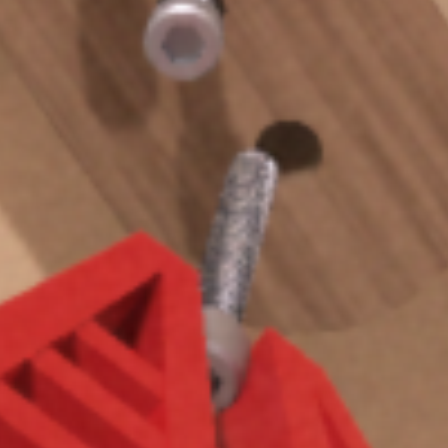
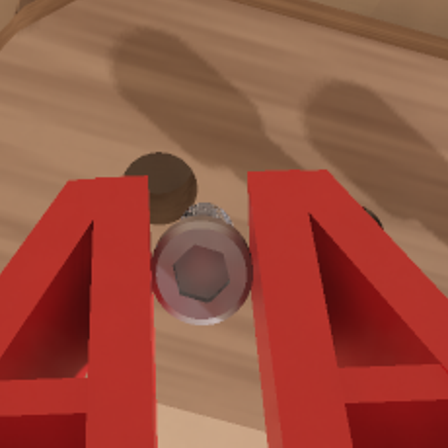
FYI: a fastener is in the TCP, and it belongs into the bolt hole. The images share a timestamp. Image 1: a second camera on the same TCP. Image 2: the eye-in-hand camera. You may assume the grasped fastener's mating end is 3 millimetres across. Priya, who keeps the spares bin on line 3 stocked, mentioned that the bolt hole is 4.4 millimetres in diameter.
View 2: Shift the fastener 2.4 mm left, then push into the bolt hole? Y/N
No. Swing the fastener's tail end 15° to the far side, pivoting on its leading end. Then make that move, and push it straight in.

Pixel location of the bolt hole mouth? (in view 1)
(288, 153)

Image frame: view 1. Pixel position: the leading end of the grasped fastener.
(254, 170)

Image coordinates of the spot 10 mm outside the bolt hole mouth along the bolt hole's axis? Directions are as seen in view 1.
(287, 215)

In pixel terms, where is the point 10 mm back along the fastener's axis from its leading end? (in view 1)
(225, 276)

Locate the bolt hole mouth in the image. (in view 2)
(159, 188)

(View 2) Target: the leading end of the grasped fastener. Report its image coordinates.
(205, 230)

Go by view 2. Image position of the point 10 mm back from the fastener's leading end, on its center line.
(203, 252)

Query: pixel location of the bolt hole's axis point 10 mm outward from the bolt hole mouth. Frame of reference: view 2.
(161, 256)

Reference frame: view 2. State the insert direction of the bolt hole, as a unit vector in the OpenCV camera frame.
[0.02, -0.21, 0.98]

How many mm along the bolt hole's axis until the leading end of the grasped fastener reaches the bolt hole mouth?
6.8 mm

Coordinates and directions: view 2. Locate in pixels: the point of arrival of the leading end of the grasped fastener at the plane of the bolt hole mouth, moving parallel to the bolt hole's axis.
(201, 185)

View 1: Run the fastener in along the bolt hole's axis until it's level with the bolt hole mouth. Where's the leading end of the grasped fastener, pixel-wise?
(257, 130)

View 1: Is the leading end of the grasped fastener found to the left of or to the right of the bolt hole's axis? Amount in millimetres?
2.0 mm left

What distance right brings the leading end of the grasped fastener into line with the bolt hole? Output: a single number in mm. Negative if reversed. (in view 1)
2.0
